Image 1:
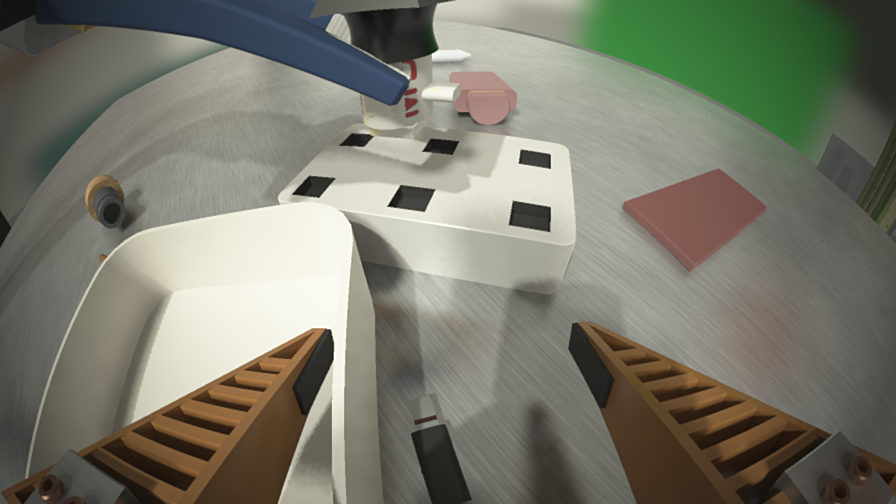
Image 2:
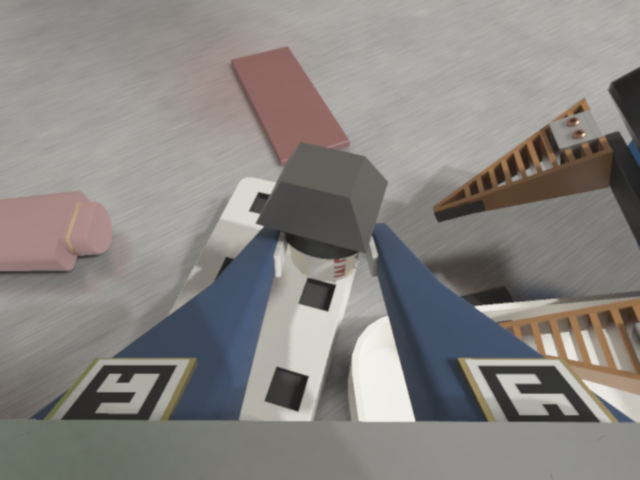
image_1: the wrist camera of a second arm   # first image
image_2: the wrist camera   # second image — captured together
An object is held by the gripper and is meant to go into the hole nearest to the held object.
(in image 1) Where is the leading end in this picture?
(400, 128)

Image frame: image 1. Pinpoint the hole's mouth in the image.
(411, 197)

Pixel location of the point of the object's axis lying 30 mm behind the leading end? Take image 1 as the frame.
(393, 35)

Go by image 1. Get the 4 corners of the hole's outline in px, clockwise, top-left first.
(400, 184), (435, 189), (424, 212), (386, 206)

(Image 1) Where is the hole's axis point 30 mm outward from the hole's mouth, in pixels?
(405, 124)

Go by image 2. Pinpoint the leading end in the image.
(324, 264)

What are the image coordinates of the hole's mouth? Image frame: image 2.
(317, 294)

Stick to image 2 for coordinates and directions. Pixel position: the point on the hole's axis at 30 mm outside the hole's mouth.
(316, 261)

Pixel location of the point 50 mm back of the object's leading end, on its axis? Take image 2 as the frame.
(323, 179)

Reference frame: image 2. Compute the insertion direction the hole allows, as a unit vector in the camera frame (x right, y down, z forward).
[0.02, 0.55, 0.84]

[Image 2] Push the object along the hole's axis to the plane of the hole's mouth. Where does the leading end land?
(324, 296)

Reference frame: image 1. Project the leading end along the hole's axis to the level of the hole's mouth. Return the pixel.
(407, 202)

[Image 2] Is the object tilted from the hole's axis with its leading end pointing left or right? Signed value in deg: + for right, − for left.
0

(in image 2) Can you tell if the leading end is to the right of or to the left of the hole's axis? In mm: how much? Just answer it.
Right, 3 mm

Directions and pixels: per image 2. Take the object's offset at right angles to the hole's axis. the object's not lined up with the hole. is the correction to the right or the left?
to the left

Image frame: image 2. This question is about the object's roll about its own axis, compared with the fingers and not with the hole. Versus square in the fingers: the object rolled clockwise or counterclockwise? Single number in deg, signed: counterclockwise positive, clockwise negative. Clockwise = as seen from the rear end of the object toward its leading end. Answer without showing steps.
-18

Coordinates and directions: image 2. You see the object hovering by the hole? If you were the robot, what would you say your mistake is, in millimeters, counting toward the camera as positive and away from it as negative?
+1 mm

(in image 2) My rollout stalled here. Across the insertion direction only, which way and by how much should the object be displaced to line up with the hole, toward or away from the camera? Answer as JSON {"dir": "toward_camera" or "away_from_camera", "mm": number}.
{"dir": "away_from_camera", "mm": 1}

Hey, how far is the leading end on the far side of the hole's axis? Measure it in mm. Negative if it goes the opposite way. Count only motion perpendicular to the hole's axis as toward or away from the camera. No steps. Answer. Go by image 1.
-3

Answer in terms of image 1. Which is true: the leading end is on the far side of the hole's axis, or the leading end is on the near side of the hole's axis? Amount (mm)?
Near side, 3 mm
